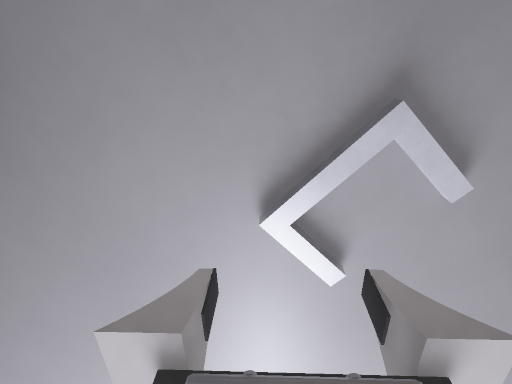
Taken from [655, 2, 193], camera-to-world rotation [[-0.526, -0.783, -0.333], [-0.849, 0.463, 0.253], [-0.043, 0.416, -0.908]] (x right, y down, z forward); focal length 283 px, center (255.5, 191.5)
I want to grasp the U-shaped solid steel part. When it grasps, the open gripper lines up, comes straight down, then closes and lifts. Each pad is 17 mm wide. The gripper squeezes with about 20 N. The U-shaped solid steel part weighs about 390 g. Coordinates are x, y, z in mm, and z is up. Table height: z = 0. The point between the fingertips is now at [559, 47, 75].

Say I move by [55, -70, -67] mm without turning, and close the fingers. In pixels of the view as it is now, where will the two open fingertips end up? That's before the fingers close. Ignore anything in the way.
[276, 103] and [401, 101]

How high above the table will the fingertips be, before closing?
8 mm

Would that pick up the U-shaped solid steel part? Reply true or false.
false

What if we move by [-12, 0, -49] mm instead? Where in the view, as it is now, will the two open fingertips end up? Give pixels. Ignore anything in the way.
[238, 243] and [348, 244]

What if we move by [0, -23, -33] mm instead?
[256, 229] and [382, 229]

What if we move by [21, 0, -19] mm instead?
[202, 232] and [337, 232]

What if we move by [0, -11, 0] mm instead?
[235, 271] and [383, 272]

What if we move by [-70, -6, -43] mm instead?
[286, 299] and [390, 301]

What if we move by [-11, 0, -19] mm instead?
[232, 270] and [360, 271]

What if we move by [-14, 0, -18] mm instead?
[236, 275] and [363, 277]

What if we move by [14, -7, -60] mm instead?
[227, 203] and [337, 203]
